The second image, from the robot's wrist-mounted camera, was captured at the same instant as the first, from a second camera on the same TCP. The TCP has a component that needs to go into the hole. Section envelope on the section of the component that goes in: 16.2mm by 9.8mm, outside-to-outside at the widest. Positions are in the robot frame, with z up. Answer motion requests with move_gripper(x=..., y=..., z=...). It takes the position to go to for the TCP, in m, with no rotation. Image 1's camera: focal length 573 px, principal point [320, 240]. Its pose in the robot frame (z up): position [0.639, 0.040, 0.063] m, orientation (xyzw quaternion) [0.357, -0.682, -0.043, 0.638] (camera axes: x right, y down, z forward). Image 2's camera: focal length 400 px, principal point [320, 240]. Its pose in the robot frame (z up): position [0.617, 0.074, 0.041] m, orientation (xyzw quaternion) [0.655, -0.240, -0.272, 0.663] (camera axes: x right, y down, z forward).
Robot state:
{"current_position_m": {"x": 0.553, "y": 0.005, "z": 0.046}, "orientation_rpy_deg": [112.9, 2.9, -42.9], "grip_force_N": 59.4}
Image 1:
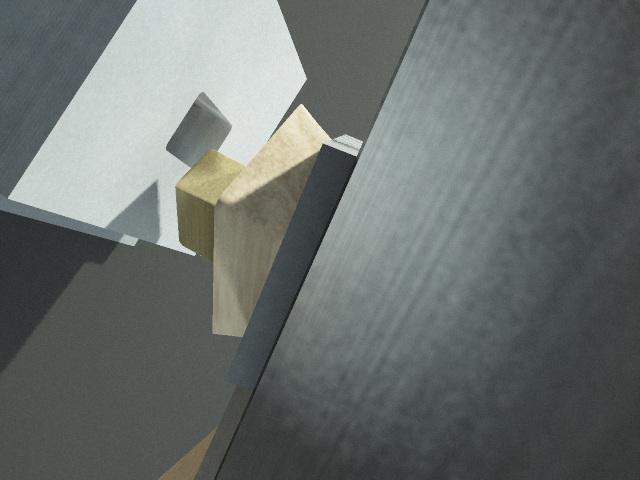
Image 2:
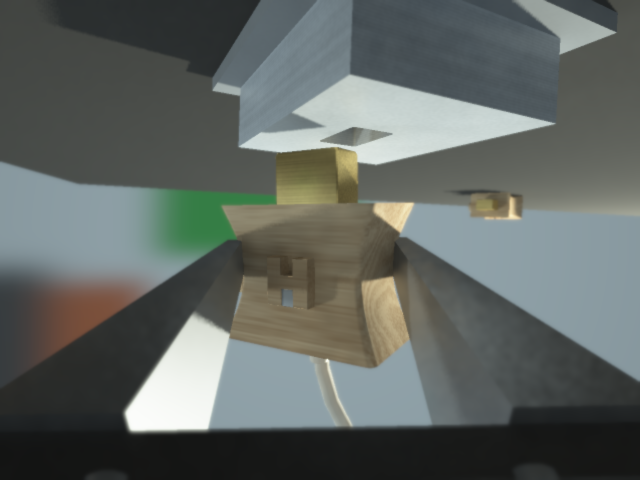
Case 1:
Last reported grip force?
59.4 N
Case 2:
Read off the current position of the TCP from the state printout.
{"x": 0.553, "y": 0.005, "z": 0.046}
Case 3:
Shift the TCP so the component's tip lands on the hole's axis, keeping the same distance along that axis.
move_gripper(x=0.557, y=-0.004, z=0.046)
